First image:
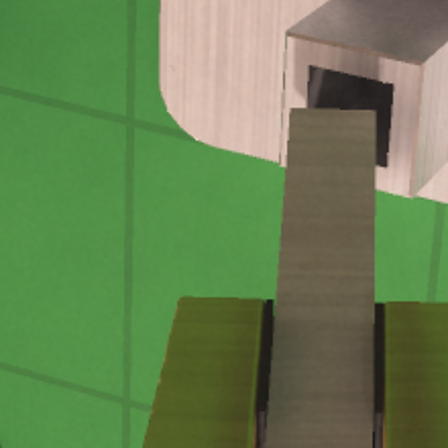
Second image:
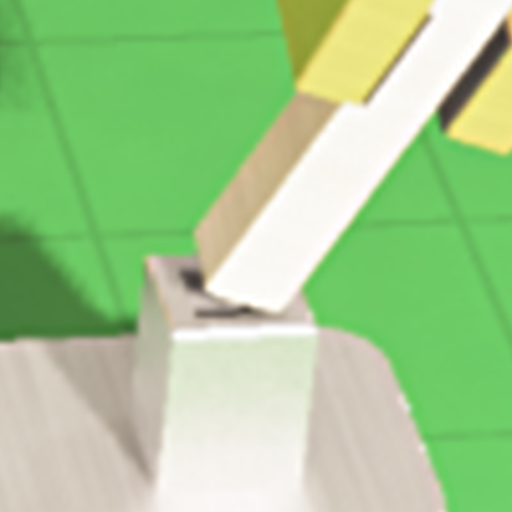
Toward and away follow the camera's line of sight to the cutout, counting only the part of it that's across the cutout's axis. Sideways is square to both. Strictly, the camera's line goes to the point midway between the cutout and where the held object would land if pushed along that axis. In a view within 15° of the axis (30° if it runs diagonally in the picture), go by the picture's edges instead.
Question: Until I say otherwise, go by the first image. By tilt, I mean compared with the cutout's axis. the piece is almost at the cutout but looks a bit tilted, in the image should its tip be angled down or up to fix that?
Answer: its tip should be angled down.
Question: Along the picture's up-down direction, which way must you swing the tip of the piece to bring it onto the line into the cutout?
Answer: Downward
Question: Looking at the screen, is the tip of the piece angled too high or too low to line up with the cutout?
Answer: Too high
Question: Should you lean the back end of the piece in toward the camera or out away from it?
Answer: away
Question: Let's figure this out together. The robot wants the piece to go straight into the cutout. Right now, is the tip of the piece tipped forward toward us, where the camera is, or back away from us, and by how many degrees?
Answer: Back away from us, 5 degrees.
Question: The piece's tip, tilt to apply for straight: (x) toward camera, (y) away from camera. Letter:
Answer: x
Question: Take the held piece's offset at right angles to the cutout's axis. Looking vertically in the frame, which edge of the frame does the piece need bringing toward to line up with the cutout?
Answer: The top edge
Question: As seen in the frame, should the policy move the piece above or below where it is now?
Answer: Above
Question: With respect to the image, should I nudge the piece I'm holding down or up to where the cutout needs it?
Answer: up
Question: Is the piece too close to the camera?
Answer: No.
